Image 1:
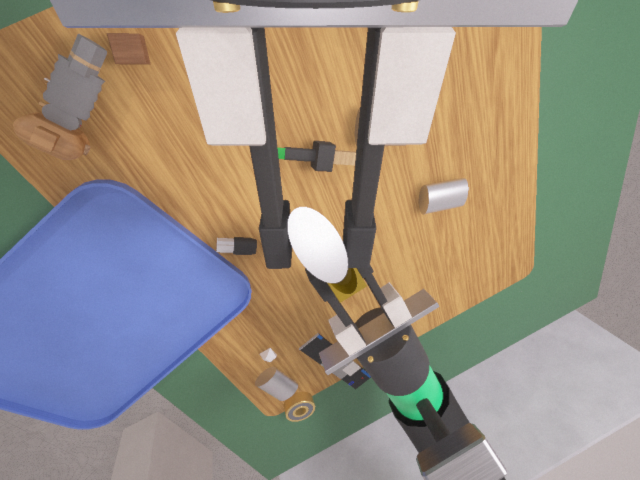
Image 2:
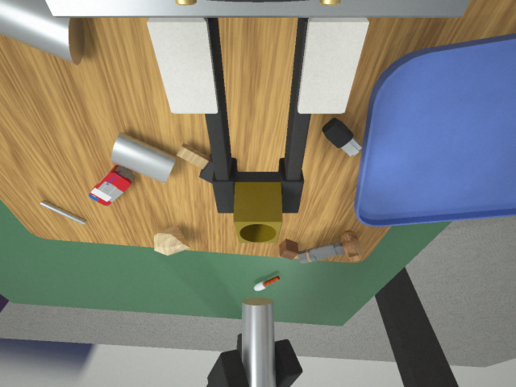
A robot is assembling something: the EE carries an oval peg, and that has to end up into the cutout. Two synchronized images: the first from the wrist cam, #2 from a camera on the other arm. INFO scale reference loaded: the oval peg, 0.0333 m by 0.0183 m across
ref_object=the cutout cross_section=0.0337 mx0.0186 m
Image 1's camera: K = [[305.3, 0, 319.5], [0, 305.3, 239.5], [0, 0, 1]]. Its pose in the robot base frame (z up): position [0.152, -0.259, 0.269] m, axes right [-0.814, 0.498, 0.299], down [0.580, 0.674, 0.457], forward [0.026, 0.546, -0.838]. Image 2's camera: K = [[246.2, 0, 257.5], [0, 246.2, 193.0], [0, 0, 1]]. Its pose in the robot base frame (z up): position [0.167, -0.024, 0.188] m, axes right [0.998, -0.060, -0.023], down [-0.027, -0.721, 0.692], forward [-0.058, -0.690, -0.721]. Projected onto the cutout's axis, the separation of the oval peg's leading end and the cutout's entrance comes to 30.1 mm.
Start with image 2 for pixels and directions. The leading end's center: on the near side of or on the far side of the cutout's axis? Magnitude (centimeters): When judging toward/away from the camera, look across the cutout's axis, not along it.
3.43 cm to the far side
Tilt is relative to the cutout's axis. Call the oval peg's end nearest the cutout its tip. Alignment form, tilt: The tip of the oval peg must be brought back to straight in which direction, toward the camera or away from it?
The tip must be brought back 9° away from the camera.
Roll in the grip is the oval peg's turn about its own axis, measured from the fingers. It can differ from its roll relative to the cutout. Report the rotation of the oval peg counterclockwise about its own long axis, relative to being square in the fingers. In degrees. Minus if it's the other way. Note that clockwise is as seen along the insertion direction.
32
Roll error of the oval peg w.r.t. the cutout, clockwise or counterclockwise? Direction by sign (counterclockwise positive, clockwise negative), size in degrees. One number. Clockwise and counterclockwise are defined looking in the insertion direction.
0
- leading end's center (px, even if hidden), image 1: (317, 238)
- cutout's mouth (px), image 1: (340, 273)
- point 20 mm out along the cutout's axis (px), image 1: (345, 282)
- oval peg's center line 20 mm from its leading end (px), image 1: (317, 240)
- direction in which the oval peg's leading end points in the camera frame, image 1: [-0.01, -0.06, 1.00]
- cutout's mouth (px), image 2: (258, 234)
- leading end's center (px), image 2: (257, 301)
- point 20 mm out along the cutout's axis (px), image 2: (258, 275)
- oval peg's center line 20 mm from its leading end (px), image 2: (258, 339)
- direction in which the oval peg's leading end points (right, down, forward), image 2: [-0.01, -0.96, 0.28]
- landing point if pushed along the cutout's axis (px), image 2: (257, 249)
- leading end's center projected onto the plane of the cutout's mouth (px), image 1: (313, 230)
